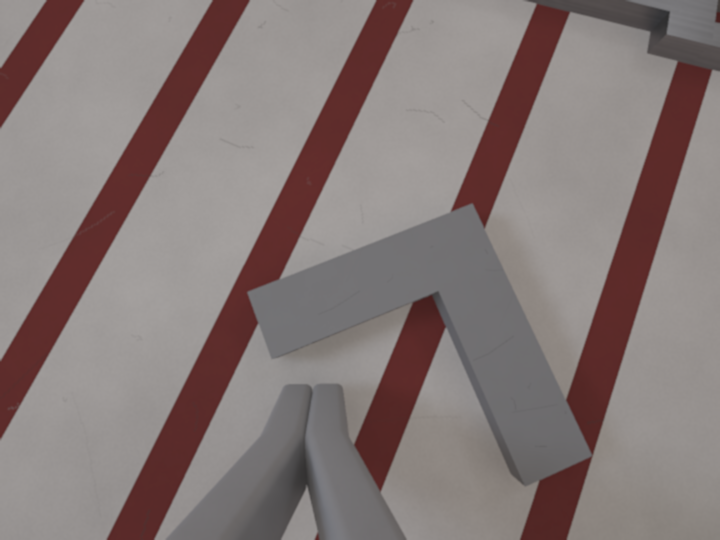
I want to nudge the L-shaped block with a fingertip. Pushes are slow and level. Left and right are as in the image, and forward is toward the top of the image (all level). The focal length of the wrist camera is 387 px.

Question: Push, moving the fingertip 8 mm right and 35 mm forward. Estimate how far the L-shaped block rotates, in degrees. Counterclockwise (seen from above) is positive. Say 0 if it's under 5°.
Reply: -21
